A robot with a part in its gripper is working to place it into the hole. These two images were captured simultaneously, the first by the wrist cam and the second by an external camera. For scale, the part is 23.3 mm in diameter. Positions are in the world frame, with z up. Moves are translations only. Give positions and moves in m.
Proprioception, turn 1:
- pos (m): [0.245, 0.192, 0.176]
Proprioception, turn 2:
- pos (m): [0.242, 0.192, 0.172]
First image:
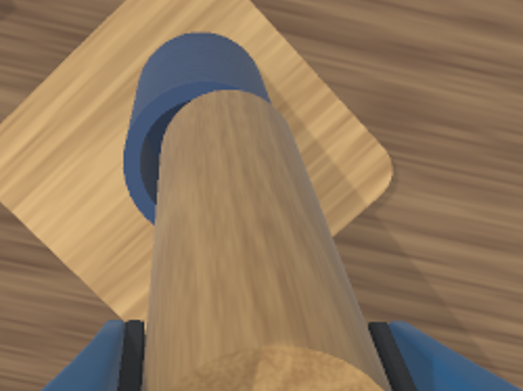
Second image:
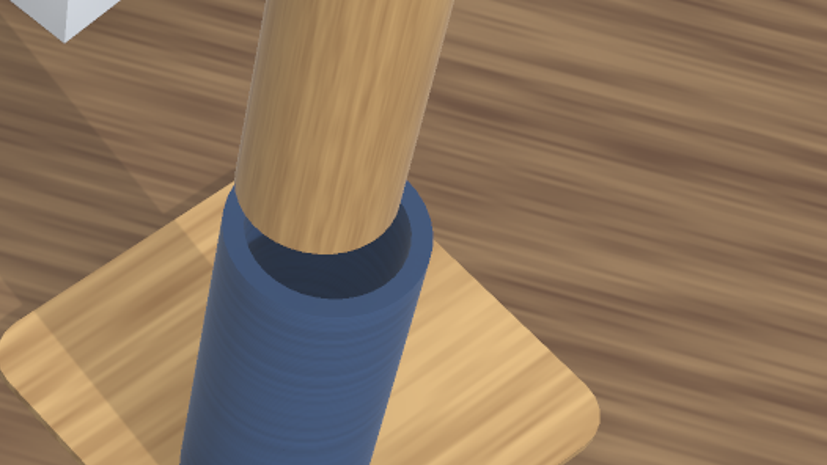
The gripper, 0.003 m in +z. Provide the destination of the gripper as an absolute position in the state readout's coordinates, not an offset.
[0.242, 0.192, 0.175]
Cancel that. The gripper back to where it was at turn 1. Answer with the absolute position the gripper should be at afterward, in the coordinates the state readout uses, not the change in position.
[0.245, 0.192, 0.176]
